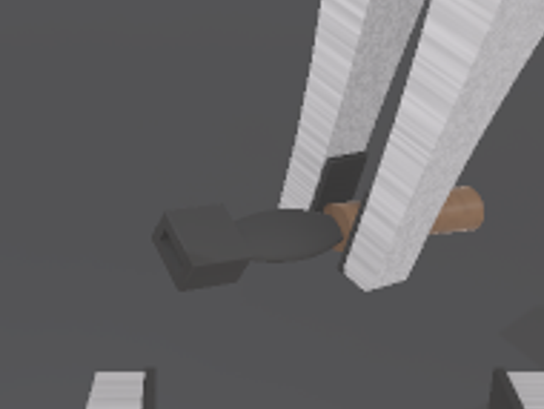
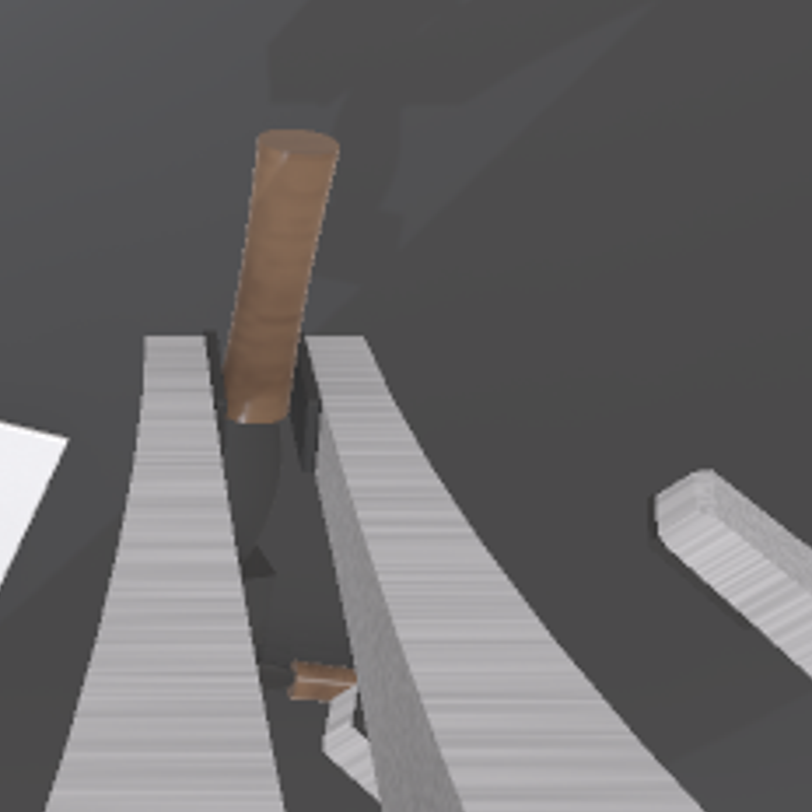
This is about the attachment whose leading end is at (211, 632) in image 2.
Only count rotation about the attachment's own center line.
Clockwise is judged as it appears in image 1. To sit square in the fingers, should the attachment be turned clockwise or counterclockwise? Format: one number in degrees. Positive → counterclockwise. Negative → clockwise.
17.3
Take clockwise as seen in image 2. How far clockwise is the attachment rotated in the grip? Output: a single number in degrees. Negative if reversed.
-17.3
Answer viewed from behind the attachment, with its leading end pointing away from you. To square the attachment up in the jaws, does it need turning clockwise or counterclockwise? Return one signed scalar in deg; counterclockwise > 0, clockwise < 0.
-17.3
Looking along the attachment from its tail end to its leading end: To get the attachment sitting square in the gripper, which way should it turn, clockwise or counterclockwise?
Clockwise
